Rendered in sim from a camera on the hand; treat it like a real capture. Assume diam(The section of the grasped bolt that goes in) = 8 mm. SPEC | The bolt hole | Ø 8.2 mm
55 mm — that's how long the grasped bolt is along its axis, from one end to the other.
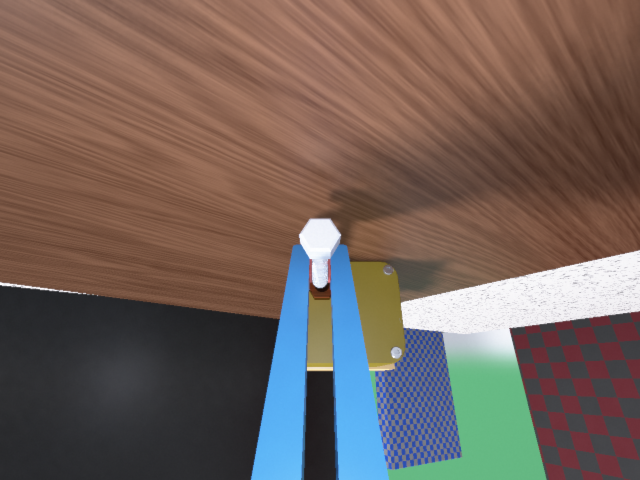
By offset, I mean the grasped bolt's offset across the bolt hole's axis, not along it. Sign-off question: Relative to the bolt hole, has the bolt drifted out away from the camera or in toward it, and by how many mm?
In toward the camera, 1.1 mm
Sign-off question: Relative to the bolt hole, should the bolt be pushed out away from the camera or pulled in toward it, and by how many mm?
Out away from the camera, 1.1 mm
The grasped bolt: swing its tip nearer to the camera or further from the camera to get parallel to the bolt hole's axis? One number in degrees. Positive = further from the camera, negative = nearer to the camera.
0
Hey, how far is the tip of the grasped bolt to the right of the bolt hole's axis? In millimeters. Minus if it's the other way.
-1.0
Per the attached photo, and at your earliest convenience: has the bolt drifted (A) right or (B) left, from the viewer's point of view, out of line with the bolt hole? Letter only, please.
B
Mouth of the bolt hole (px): [321, 284]
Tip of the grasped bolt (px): [320, 280]
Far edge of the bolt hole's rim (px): [321, 277]
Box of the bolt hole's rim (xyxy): [314, 277, 329, 292]
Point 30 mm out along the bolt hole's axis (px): [322, 266]
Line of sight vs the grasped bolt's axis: 17 degrees
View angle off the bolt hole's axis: 16 degrees
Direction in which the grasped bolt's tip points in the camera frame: [0.00, 0.41, 0.91]
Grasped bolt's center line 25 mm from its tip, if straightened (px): [320, 263]
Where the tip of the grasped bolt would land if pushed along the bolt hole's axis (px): [320, 286]
